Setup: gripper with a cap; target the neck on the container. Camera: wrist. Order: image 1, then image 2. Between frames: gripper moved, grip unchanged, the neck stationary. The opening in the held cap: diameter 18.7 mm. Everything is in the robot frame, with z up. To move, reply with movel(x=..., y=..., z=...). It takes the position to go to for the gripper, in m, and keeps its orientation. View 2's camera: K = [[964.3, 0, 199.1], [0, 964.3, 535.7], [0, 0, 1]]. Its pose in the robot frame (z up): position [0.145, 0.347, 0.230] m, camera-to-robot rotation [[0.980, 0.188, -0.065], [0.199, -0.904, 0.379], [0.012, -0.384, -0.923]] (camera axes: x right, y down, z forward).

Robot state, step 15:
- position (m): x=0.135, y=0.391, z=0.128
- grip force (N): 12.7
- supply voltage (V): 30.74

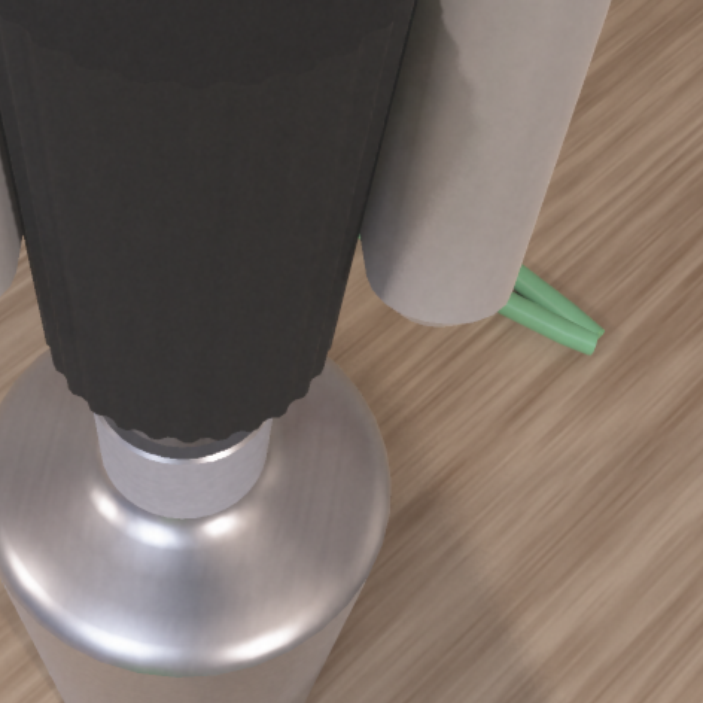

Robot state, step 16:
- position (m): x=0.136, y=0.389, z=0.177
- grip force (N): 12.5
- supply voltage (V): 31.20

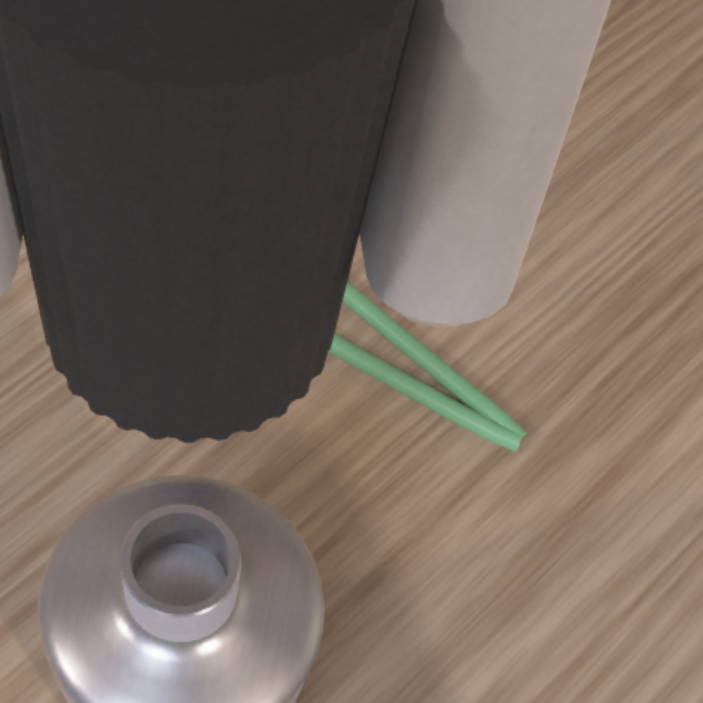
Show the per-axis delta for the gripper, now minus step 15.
x=0.001, y=-0.002, z=0.049

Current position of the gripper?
x=0.136, y=0.389, z=0.177

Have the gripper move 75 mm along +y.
movel(x=0.136, y=0.464, z=0.177)

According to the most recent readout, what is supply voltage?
31.20 V
